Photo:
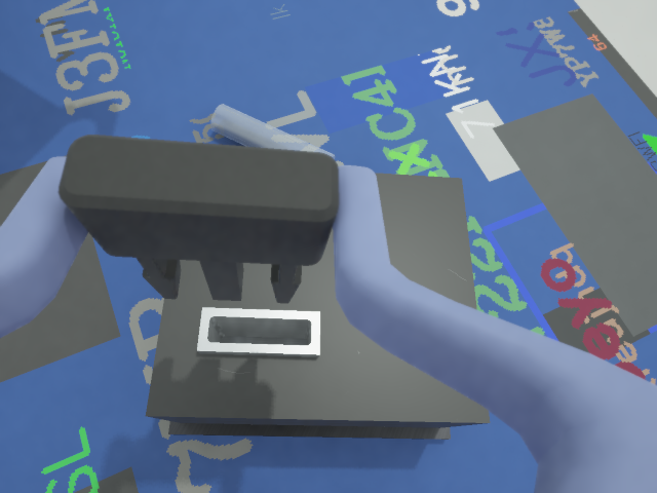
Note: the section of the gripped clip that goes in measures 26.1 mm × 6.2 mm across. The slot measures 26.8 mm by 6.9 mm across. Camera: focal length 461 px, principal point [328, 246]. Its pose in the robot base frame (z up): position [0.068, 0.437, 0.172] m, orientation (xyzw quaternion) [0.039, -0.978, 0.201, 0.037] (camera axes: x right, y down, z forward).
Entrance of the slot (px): [260, 330]
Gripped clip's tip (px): [228, 285]
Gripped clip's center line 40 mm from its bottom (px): [205, 176]
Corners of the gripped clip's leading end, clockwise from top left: [167, 267], [290, 272], [289, 303], [162, 298]
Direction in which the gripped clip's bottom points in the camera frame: [-0.13, 0.38, 0.92]
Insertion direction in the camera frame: [-0.09, 0.39, 0.92]
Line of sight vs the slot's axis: 13°
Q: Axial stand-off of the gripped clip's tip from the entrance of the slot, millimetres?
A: Unclear when looking along the axis: about 28 to 41 mm. A side view would settle it.
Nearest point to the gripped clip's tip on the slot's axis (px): [251, 289]
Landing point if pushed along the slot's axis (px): [243, 328]
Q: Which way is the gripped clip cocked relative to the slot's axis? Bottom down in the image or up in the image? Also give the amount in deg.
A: Up, 1°
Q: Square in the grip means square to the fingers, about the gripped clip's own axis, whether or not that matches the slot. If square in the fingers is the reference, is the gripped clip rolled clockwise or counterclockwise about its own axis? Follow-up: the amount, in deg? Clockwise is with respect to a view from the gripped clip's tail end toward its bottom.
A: 0°
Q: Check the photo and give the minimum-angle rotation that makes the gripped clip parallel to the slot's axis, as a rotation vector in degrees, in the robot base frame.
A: [0, 3, 0]
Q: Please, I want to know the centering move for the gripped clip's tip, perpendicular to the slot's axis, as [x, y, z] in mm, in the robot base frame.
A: [-4.4, 0.3, 0.0]
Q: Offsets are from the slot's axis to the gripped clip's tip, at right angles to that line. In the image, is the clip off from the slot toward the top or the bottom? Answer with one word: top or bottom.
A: top
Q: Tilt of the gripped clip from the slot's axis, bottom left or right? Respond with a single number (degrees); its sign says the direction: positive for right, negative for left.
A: -3
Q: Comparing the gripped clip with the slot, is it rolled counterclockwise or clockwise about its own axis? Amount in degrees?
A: Counterclockwise, 1°
